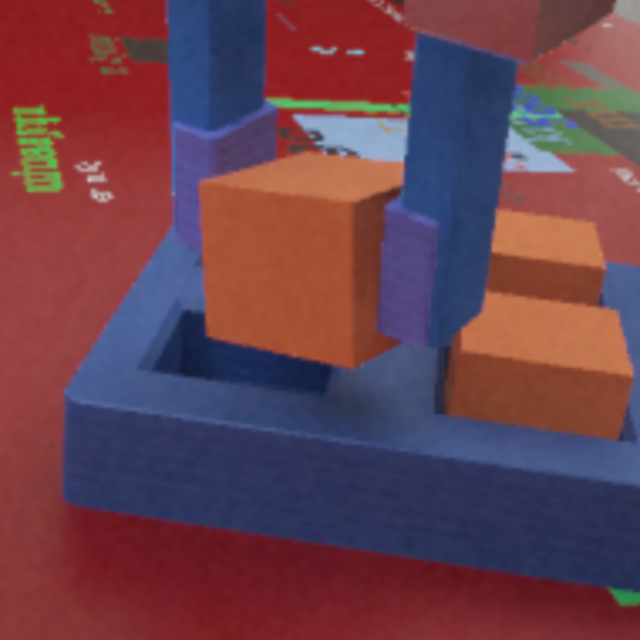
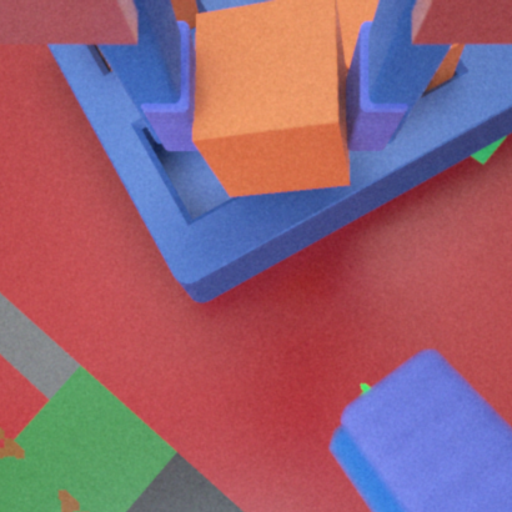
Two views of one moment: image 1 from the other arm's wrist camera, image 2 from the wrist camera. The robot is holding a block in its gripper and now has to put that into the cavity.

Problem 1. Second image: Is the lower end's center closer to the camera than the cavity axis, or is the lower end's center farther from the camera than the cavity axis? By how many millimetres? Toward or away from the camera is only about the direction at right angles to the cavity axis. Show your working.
The second image: lower end at x=288, y=136, cavity at x=215, y=142
The first image: lower end at x=329, y=328, cavity at x=250, y=343
Let g be the gap along the axis, d the offset away from the second image's camera, and s the offset to the right in the second image
s ≈ 20.1 mm
In the second image it looks -3.6 mm out along the axis: 0.53 g + 0.85 d - 0.1 s = -3.6
In the first image it looks 4.0 mm out along the axis: 0.91 g + 0.37 d - 0.18 s = 4.0
Solving: g = 12.2 mm, d = -9.5 mm
Answer: 9.5 mm closer
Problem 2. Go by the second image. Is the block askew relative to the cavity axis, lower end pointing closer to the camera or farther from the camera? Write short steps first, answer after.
If it were straight, the block would be seen about 31° from end-on
It's seen about 33° from end-on
Its back end leans 33 - 31 = 2° farther from the camera, so its lower end points closer to the camera
Answer: closer
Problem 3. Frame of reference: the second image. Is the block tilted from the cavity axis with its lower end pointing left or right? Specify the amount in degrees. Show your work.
Lower end at x=288, y=136
20 mm back along its center line: x=271, y=88
If it were straight, that would be at x=285, y=87
The difference has a component of 13.9 px left
At about 4.44 px/mm, that's 13.9 / 4.44 = 3.1 mm
Its back end leans asin(3.1 / 20) = 9° that way, so its lower end points right
Answer: 9 degrees right
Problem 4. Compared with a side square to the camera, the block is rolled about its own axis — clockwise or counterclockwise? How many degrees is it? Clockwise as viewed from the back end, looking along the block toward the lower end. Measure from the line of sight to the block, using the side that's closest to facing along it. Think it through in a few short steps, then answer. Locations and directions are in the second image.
Across its lower end, its midline runs from x=231, y=142 to x=348, y=128
Square to the camera, that would run from x=233, y=158 to x=345, y=112
So it's rolled about 17° clockwise
Answer: 17 degrees clockwise
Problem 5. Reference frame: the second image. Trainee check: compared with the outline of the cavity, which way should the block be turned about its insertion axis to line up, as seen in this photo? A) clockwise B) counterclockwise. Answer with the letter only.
B
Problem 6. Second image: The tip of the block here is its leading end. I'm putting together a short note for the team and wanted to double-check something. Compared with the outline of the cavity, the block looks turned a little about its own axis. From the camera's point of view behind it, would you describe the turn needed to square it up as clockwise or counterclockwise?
Counterclockwise
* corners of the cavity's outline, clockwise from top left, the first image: x=184, y=300, x=341, y=323, x=324, y=392, x=149, y=366
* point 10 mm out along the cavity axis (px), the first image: x=254, y=296
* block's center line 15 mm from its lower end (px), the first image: x=327, y=247
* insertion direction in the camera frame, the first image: [-0.10, 0.89, 0.45]
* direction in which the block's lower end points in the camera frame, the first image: [0.02, 0.93, 0.36]
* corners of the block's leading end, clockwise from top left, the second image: x=232, y=90, x=347, y=74, x=350, y=185, x=230, y=197
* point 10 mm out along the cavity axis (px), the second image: x=209, y=122
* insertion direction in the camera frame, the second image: [0.06, 0.19, 0.98]
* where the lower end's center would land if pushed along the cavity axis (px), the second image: x=289, y=159
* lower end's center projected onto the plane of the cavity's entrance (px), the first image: x=321, y=390
